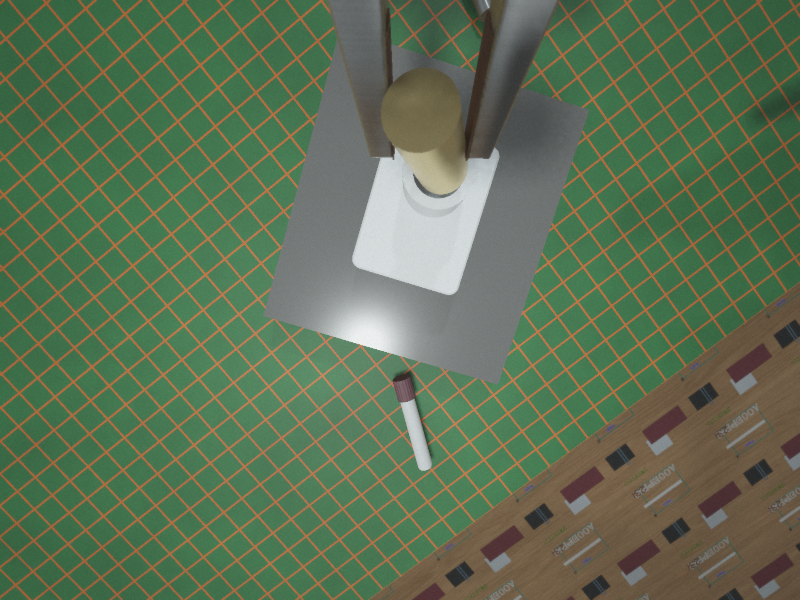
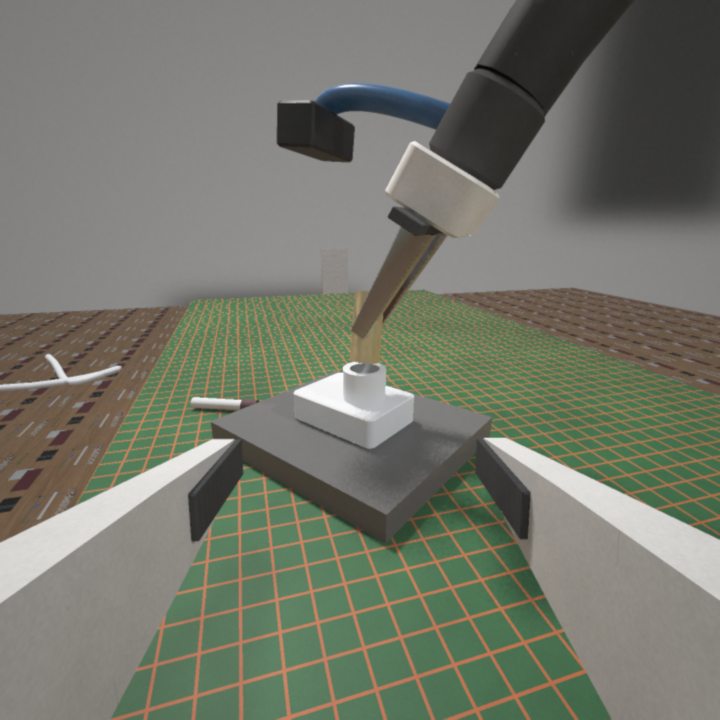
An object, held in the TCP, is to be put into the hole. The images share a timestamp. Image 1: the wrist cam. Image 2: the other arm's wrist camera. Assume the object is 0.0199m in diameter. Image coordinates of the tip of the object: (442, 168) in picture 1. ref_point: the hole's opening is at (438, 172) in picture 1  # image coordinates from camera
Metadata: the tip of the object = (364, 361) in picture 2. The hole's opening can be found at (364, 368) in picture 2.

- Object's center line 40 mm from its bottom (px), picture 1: (424, 122)
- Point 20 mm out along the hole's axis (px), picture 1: (444, 154)
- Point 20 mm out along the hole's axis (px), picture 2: (364, 340)
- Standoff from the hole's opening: 5 mm
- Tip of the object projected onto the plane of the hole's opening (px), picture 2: (364, 368)
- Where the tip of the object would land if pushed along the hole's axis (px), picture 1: (440, 172)

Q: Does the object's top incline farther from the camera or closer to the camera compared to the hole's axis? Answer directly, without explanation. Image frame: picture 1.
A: Closer

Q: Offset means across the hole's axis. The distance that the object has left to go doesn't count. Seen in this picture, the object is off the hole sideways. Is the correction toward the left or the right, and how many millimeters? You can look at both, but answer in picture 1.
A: Toward the left, 1 mm

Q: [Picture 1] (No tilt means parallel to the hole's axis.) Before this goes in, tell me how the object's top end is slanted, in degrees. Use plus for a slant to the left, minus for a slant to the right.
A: +11.9°

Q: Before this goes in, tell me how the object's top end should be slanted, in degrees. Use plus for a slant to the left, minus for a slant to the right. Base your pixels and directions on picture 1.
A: -11.9°

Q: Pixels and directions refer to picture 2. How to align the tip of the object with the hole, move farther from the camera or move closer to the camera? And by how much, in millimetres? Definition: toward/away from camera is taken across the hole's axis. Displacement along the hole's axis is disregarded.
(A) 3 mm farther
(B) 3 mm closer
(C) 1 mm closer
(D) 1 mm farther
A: D
